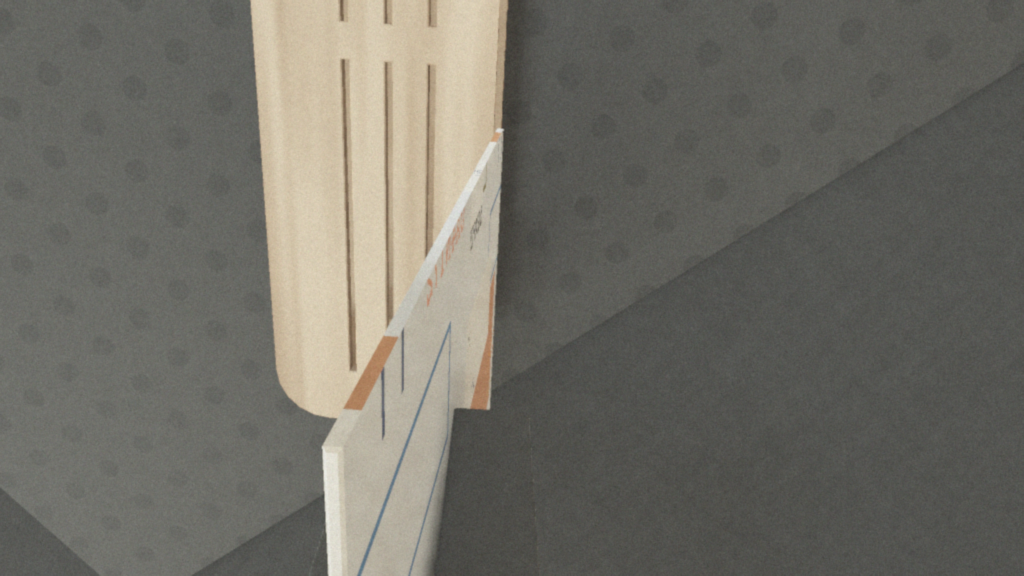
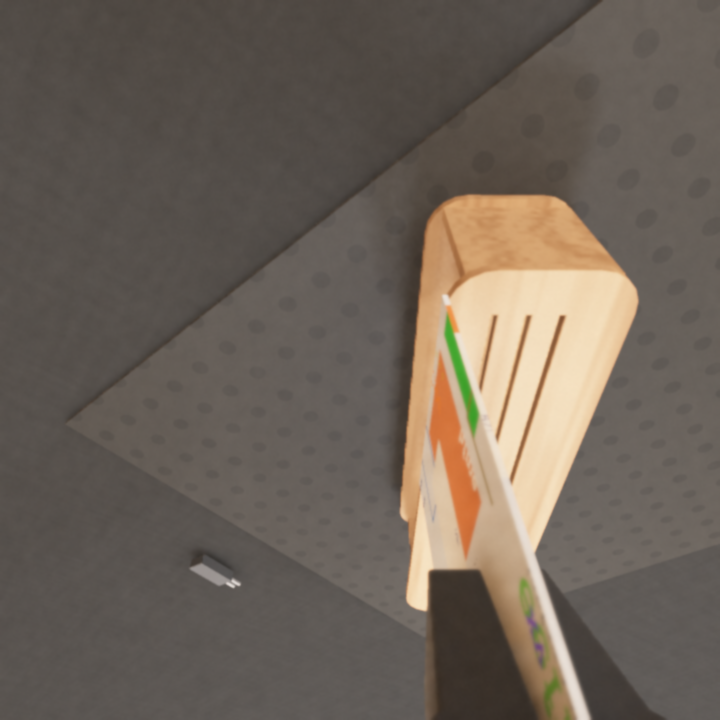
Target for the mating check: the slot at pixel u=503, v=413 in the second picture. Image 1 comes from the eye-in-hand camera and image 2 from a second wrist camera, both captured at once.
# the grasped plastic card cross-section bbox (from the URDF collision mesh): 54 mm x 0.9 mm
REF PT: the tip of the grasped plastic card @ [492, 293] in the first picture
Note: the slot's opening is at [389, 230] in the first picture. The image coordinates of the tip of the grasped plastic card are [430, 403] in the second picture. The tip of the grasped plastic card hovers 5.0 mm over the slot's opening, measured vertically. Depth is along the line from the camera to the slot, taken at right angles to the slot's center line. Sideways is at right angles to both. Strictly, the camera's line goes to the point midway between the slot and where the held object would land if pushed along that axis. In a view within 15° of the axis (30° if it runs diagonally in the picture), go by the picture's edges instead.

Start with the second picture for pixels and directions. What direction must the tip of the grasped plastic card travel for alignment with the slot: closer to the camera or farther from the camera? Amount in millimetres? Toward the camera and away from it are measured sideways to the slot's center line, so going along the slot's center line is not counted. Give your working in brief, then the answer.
The second picture: leading end at [430, 403], slot at [503, 413]
The first picture: leading end at [492, 293], slot at [389, 230]
Let g be the gap along the axis, d the offset away from the second picture's camera, and s the offset to the right in the second picture
s ≈ -14.7 mm
In the second picture it looks -6.0 mm out along the axis: 0.74 g + 0.67 d + 0.06 s = -6.0
In the first picture it looks -0.1 mm out along the axis: 0.35 g - 0.64 d + 0.69 s = -0.1
Solving: g = 4.9 mm, d = -13.0 mm
Answer: farther, 13.0 mm

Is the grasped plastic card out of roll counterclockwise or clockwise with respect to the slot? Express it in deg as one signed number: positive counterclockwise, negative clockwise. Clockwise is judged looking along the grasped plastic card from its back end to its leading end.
0

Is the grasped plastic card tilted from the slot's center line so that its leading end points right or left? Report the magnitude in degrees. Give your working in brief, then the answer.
Leading end at [430, 403]
30 mm back along its center line: [458, 530]
If it were straight, that would be at [450, 530]
The difference has a component of 7.2 px right
At about 6.07 px/mm, that's 7.2 / 6.07 = 1.2 mm
Its back end leans asin(1.2 / 30) = 2° that way, so its leading end points left
Answer: left, 2°

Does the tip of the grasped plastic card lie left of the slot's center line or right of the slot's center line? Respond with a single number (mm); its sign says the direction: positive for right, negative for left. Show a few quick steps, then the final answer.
Leading end at [430, 403], slot at [503, 413]
Gap along the axis ≈ 5.0 mm
Pushed straight in, it lands at [428, 387]
Its miss has a component of 66.6 px left
Scale that way ≈ 4.52 px/mm
Offset = 66.6 / 4.52 = 14.7 mm
Answer: -14.7

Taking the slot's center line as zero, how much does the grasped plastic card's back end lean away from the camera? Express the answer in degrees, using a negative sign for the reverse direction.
1
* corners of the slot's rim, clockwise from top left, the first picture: [384, 69], [392, 69], [393, 368], [386, 368]
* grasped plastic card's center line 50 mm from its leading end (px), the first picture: [446, 474]
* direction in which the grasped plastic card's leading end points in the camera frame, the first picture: [0.07, -0.36, 0.93]
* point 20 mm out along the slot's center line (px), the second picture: [525, 485]
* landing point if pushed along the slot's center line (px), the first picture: [494, 282]
